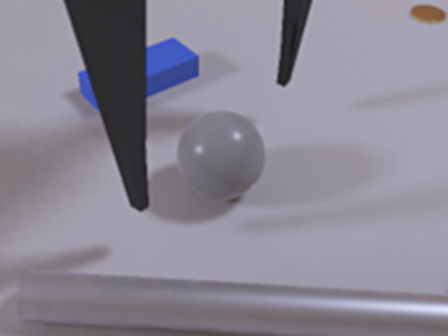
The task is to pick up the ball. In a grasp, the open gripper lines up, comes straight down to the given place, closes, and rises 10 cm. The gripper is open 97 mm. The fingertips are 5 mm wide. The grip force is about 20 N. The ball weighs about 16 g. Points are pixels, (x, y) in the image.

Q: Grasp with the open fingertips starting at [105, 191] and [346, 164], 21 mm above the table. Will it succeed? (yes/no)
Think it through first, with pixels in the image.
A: Way in: clear.
The fingers overlap it by 9 mm from their tips.
They only catch its edge, so the first finger pushes it aside.
Answer: no
